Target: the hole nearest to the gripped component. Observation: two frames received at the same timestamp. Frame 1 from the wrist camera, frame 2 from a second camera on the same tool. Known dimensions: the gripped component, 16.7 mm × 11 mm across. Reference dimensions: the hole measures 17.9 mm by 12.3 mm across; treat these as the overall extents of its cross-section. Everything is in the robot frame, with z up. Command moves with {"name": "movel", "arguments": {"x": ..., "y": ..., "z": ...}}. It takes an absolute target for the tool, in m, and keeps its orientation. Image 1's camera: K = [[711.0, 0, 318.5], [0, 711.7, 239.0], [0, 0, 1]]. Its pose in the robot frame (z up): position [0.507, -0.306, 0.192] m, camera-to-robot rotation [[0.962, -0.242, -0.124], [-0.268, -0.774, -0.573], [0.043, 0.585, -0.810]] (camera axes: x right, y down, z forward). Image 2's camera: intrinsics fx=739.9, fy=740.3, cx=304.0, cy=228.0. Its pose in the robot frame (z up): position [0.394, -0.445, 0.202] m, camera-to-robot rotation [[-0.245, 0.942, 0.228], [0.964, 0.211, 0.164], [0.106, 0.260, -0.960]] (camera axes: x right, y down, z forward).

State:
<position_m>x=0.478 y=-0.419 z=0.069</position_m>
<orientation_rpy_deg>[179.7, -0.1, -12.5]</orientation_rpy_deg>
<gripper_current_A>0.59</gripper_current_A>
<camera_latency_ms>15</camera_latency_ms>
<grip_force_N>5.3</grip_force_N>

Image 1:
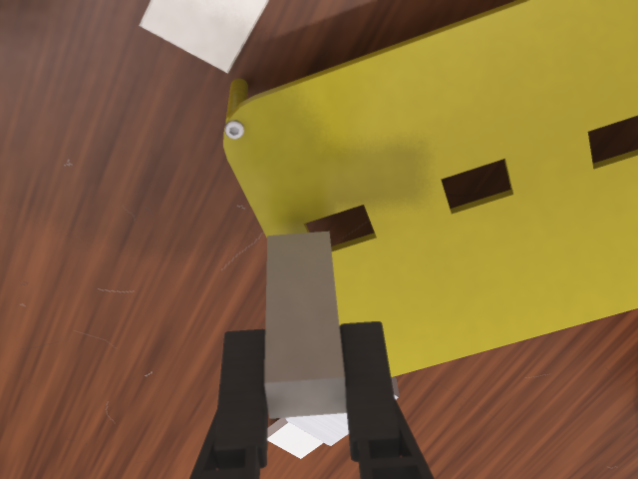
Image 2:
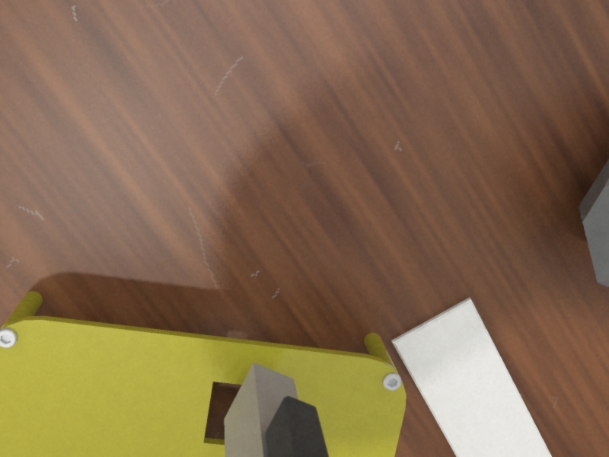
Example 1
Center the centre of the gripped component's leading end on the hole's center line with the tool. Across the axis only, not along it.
{"name": "movel", "arguments": {"x": 0.489, "y": -0.423, "z": 0.069}}
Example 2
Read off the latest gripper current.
0.59 A
